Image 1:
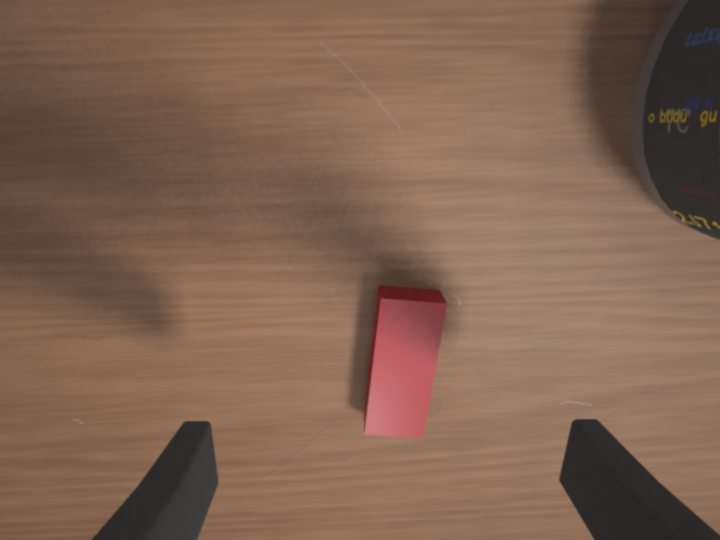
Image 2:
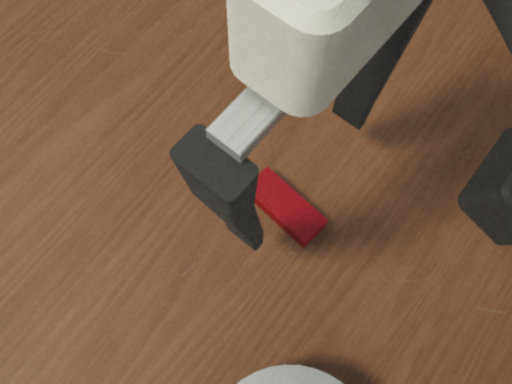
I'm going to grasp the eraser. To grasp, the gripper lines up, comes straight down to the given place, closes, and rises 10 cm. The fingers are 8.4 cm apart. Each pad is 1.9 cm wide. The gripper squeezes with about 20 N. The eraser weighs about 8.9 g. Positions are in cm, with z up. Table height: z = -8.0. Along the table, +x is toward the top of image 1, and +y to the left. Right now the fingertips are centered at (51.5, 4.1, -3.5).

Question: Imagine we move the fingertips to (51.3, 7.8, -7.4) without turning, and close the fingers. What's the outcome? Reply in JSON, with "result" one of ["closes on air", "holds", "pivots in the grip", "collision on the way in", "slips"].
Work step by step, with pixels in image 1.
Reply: Open fingertips: (140, 371) and (396, 370)
Their height above the table: 0.6 cm
Way in: a finger hits the eraser at (399, 403).
Answer: {"result": "collision on the way in"}

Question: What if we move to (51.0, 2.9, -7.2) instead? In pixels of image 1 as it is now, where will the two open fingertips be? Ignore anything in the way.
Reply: (291, 379) and (544, 378)

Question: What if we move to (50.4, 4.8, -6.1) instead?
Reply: (224, 417) and (495, 416)

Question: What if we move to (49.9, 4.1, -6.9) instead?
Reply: (253, 416) and (506, 415)

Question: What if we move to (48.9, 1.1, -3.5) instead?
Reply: (343, 534) and (660, 530)
